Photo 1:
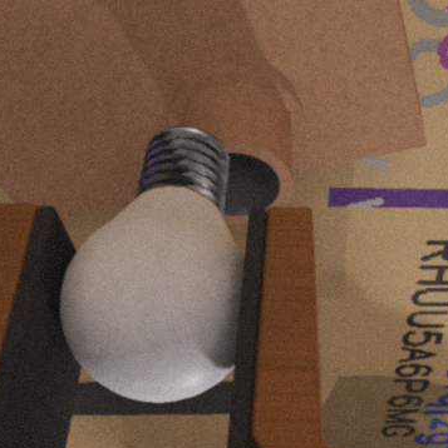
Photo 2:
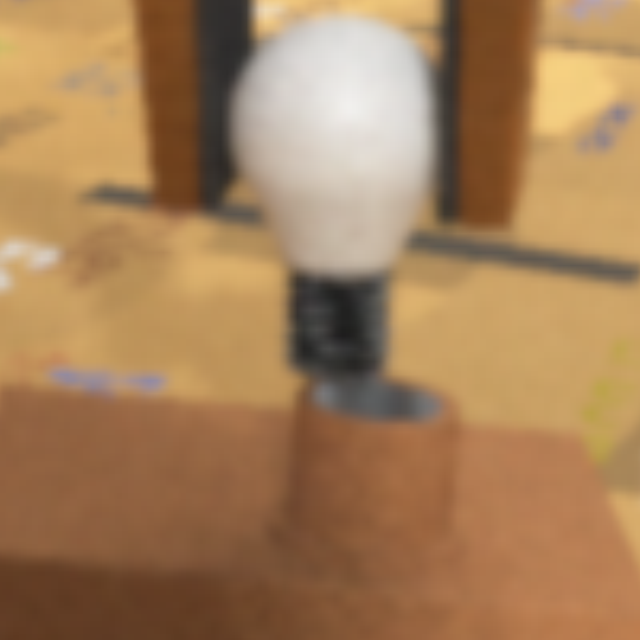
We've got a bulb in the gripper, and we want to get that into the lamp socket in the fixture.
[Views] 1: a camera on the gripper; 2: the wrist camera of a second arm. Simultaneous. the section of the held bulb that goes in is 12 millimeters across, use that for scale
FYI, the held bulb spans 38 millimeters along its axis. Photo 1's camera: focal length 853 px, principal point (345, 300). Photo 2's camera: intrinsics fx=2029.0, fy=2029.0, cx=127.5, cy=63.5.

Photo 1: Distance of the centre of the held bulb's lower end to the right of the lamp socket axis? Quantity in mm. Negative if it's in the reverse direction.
-6.8
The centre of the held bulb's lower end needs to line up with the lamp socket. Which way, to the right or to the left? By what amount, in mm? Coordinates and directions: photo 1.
6.8 mm right
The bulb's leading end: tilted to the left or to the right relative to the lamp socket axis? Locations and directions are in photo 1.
Right
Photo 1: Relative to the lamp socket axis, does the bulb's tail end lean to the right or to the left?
Left
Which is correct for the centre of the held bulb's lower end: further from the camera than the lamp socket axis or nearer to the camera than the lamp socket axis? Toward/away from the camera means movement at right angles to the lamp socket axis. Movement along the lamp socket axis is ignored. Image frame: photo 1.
Nearer
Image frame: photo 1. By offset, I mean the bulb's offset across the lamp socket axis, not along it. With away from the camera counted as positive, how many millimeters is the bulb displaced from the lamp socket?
-6.0 mm
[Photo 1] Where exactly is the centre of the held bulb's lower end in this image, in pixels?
(188, 155)
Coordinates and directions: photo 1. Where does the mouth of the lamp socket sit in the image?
(234, 185)
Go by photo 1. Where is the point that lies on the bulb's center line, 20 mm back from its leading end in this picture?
(168, 265)
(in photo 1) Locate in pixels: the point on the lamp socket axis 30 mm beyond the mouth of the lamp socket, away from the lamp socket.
(228, 356)
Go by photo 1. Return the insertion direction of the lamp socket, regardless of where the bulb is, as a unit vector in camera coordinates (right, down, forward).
[-0.05, -0.80, 0.59]
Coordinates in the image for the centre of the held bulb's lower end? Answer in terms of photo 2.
(336, 367)
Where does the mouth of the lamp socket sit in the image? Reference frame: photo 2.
(378, 400)
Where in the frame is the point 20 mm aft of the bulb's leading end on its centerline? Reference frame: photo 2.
(339, 185)
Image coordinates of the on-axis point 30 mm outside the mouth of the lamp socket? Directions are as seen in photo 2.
(404, 115)
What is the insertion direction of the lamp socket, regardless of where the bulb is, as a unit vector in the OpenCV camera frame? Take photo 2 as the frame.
[-0.07, 0.98, 0.17]
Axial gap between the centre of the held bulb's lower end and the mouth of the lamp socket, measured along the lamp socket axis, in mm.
0.5 mm
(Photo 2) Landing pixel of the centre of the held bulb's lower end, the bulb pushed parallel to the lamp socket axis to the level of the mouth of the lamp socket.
(336, 372)
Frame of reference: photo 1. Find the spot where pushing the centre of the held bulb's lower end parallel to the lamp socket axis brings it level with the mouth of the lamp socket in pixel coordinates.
(188, 152)
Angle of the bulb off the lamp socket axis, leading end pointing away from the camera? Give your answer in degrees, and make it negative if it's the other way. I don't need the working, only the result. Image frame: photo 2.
-1
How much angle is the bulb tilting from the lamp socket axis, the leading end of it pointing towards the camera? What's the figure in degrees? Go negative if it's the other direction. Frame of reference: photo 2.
+1
